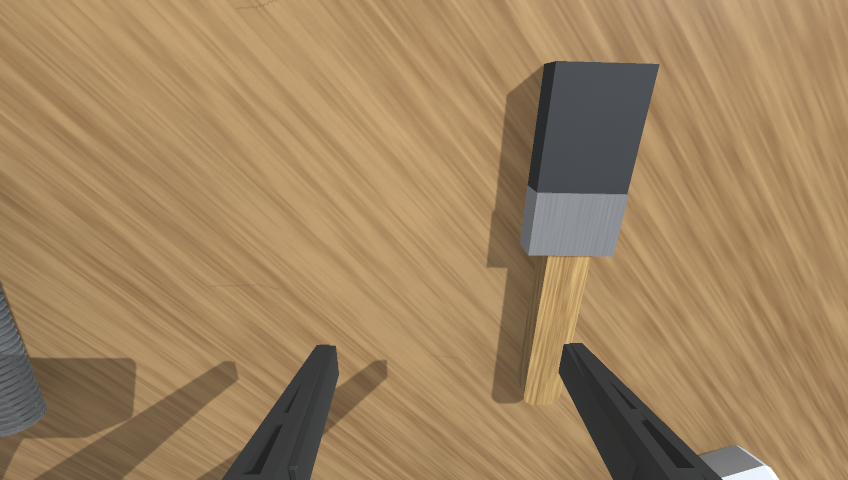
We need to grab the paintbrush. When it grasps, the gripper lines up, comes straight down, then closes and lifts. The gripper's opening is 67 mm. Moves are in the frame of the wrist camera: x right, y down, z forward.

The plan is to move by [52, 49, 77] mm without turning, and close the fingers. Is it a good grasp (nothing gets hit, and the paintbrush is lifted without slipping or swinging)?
No

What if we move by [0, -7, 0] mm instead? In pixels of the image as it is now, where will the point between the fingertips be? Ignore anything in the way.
[449, 336]

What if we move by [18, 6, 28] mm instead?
[492, 349]

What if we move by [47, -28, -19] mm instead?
[644, 273]

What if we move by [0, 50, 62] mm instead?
[440, 419]

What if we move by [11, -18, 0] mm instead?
[486, 297]

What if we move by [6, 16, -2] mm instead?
[471, 414]
